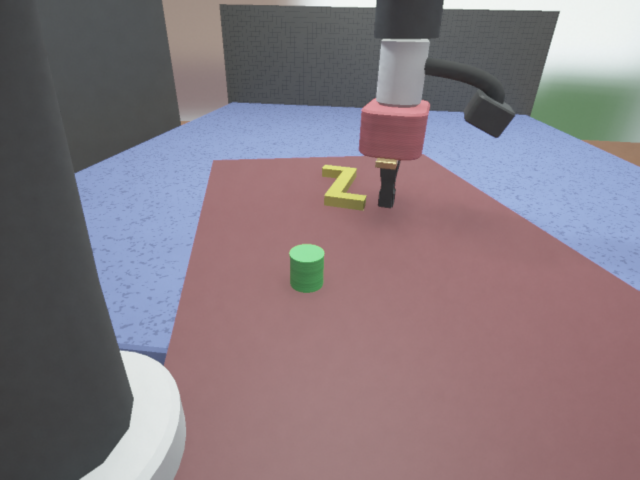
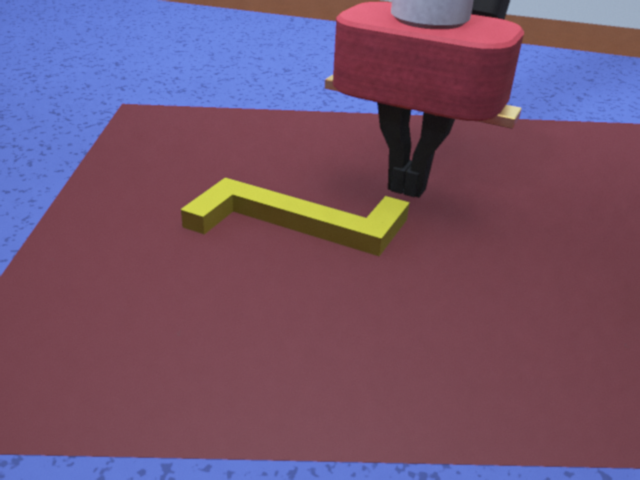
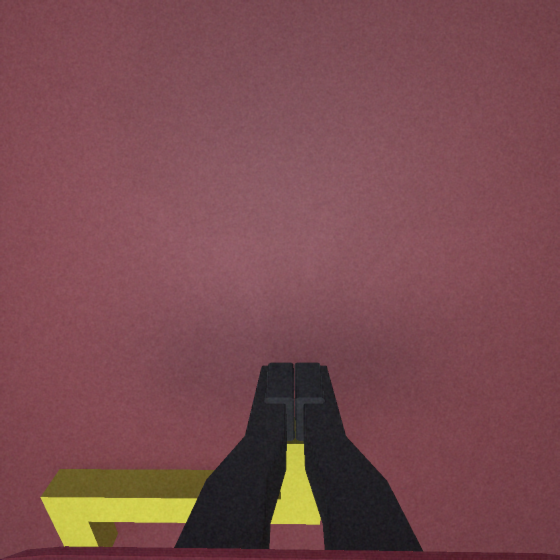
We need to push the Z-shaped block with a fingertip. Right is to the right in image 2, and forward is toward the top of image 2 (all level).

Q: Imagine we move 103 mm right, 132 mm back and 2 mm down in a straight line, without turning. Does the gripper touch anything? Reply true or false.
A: false
